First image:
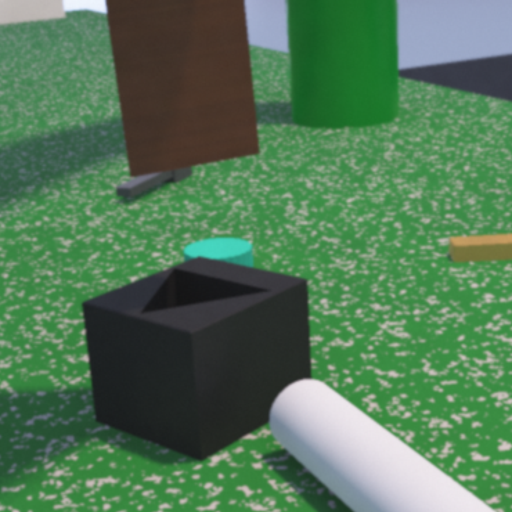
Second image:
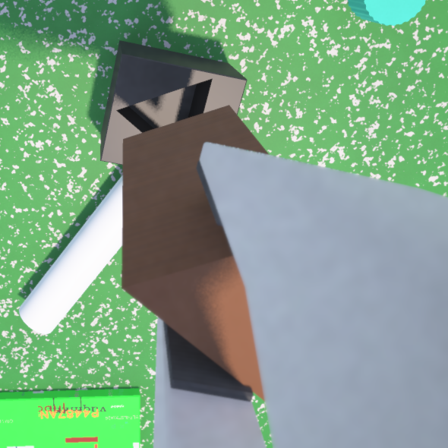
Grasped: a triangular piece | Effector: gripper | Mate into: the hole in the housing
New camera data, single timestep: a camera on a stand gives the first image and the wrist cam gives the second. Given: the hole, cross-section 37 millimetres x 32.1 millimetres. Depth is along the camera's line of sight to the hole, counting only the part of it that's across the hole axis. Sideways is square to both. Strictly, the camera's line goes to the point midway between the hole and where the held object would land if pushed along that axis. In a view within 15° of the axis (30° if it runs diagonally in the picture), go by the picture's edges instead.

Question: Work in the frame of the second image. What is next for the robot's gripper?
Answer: Swing the triangular piece's back end 2° away from the camera, pivoting on its tip. Then slide it straight in.
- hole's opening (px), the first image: (195, 290)
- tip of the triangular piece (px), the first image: (185, 158)
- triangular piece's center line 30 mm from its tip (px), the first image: (170, 41)
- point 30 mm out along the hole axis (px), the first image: (187, 182)
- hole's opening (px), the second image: (172, 121)
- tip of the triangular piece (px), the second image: (184, 151)
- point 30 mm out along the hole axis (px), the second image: (181, 145)
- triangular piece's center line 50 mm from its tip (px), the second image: (204, 209)
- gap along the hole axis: 36.6 mm
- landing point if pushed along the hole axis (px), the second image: (172, 121)
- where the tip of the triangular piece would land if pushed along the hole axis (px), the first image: (195, 290)
